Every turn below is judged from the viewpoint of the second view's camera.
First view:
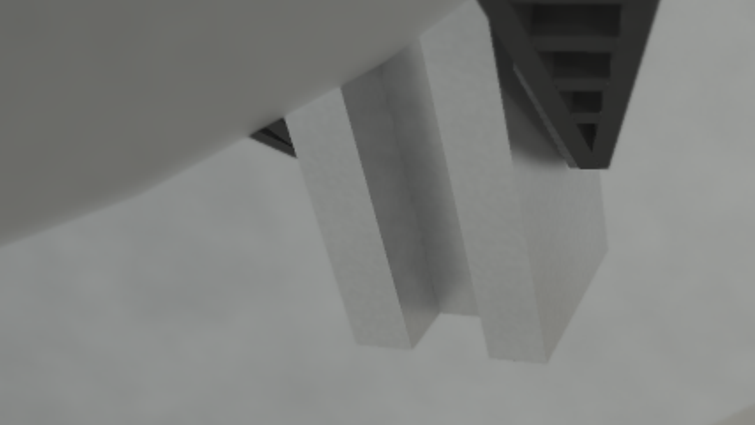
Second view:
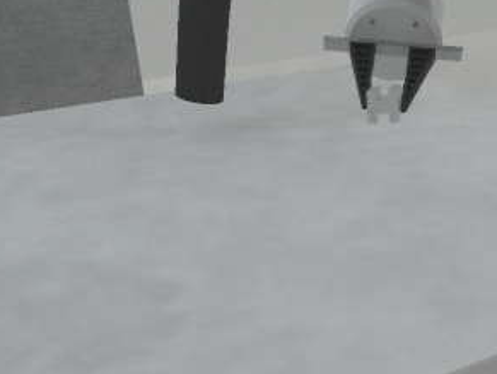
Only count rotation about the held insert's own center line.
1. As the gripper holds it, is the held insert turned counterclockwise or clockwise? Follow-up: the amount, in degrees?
counterclockwise, 7.7 deg
